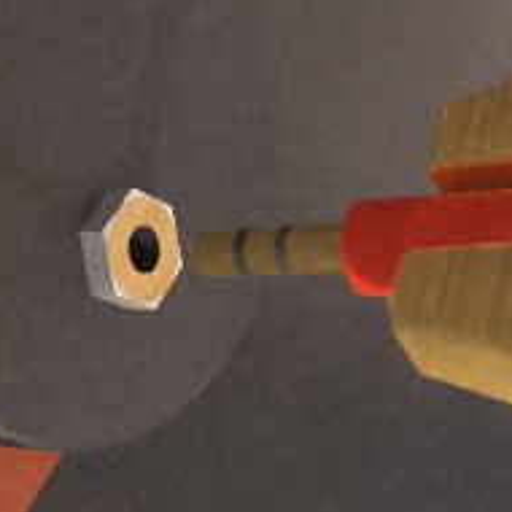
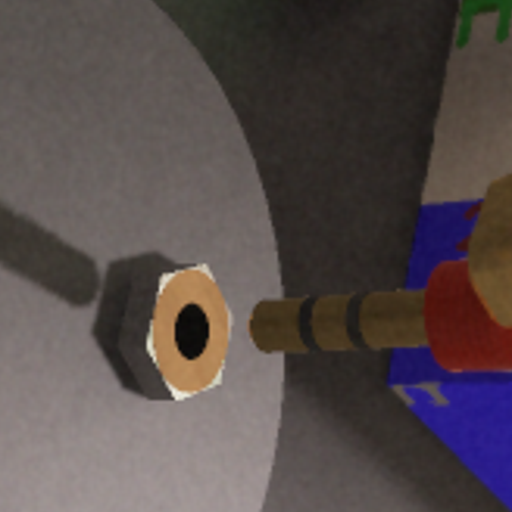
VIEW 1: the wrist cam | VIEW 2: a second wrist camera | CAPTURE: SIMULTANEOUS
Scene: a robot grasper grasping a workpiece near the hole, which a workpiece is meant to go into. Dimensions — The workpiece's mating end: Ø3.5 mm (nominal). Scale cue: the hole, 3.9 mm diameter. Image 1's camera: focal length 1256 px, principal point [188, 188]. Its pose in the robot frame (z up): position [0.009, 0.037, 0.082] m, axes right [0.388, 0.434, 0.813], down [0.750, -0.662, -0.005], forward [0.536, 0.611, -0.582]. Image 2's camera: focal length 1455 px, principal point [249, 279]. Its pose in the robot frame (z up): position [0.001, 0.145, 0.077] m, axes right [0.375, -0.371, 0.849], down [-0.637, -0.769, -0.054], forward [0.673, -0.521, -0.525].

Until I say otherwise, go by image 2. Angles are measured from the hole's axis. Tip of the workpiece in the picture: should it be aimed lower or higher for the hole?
higher
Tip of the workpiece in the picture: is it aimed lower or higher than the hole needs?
lower
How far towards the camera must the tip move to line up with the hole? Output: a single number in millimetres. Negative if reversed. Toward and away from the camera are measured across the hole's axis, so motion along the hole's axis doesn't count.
1
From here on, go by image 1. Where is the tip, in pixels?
[199, 253]
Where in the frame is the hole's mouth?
[144, 249]
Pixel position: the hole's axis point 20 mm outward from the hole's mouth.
[366, 239]
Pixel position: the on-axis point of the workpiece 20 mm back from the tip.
[445, 243]
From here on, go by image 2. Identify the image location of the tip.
[259, 326]
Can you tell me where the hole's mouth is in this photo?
[191, 331]
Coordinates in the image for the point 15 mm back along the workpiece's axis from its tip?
[465, 315]
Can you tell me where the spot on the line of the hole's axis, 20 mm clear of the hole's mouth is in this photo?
[459, 336]
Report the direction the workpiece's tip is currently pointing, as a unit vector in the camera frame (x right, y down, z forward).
[-0.82, 0.06, 0.57]
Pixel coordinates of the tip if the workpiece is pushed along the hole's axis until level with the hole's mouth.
[196, 325]
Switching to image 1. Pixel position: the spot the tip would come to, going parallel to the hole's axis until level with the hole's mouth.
[147, 255]
